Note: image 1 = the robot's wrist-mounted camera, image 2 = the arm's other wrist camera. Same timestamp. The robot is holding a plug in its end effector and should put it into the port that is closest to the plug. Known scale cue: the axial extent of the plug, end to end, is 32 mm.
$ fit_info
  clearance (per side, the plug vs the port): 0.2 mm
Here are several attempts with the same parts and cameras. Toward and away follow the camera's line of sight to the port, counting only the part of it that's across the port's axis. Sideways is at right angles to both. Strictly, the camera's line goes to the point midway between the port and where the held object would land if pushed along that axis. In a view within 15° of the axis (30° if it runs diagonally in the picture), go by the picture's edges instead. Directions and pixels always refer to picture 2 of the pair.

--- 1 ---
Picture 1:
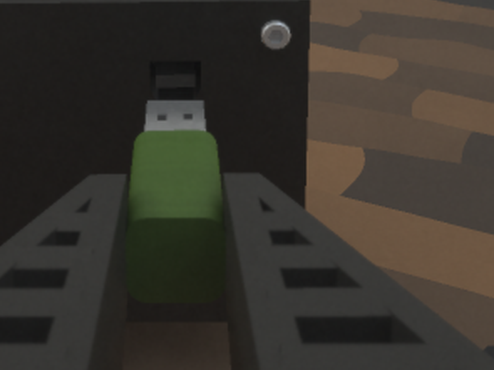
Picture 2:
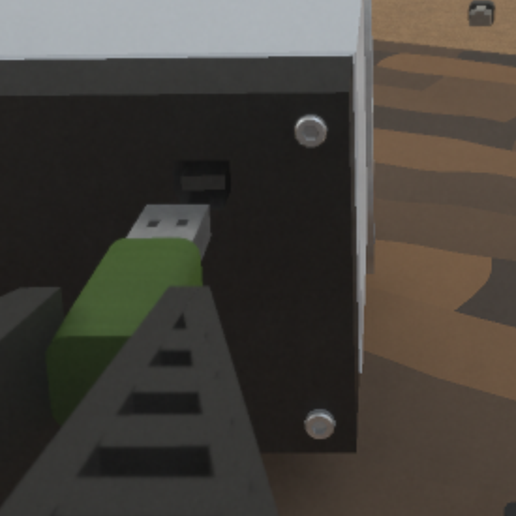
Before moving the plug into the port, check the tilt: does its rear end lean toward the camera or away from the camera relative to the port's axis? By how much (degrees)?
0.0 deg
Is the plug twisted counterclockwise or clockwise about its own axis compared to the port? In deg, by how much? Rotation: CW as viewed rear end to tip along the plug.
0.0 deg
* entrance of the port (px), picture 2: (202, 185)
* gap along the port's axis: 14.8 mm

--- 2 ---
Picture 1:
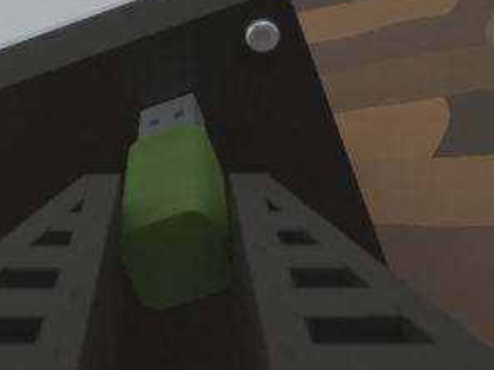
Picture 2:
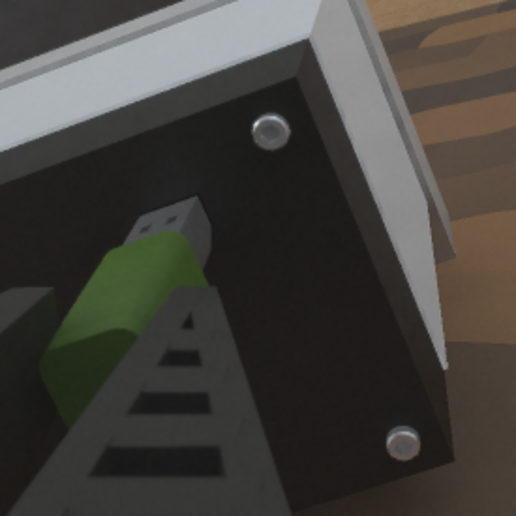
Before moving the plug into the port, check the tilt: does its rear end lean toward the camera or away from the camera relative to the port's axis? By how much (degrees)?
0.2 deg away
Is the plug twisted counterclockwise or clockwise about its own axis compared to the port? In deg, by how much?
0.0 deg
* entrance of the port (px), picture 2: (180, 229)
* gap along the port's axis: 0.2 mm

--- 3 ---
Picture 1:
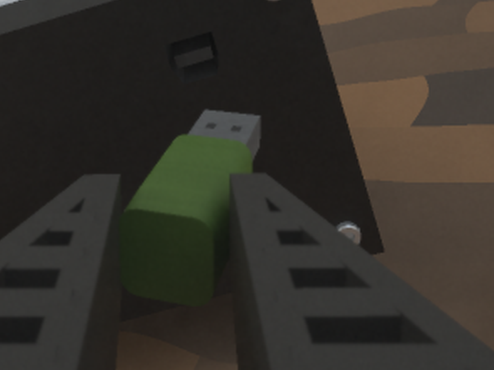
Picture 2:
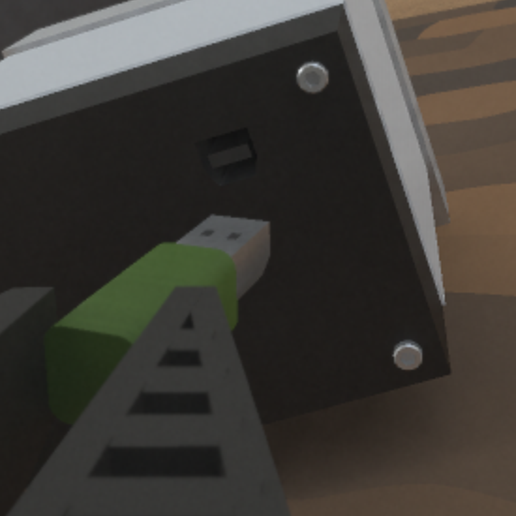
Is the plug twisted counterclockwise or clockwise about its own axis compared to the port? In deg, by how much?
16.7 deg clockwise
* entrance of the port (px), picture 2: (229, 158)
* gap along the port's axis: 21.1 mm

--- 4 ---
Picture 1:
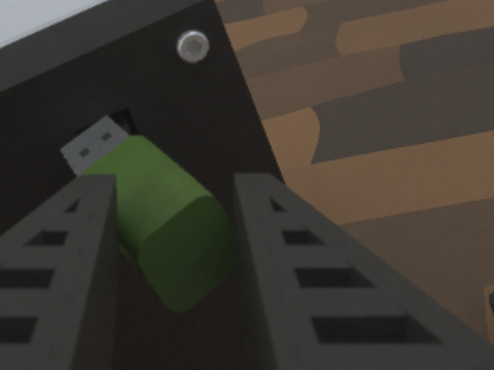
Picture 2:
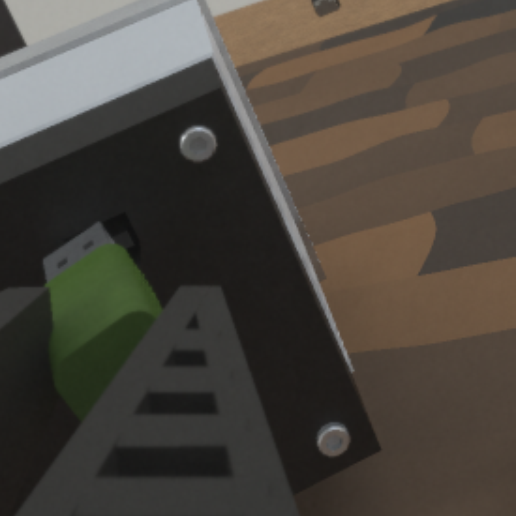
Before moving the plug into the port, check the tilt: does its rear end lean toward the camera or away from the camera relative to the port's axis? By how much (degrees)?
5.5 deg toward
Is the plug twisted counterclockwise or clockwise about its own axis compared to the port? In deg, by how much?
7.5 deg counterclockwise
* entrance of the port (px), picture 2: (107, 251)
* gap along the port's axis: 0.9 mm
